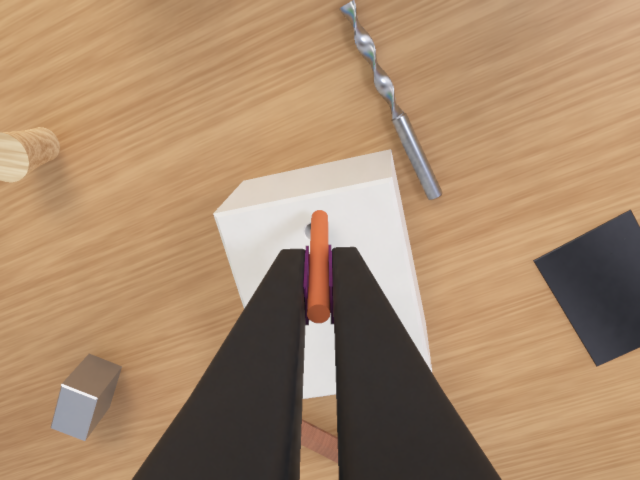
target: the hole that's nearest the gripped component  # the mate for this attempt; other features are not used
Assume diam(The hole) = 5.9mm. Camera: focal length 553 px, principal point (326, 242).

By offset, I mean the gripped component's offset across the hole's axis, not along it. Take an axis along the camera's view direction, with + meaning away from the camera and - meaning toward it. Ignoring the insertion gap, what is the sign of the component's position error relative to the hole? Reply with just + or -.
-
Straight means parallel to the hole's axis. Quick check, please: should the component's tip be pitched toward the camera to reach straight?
No
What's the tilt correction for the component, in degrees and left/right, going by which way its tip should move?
8° right
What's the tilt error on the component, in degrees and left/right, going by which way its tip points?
8° left
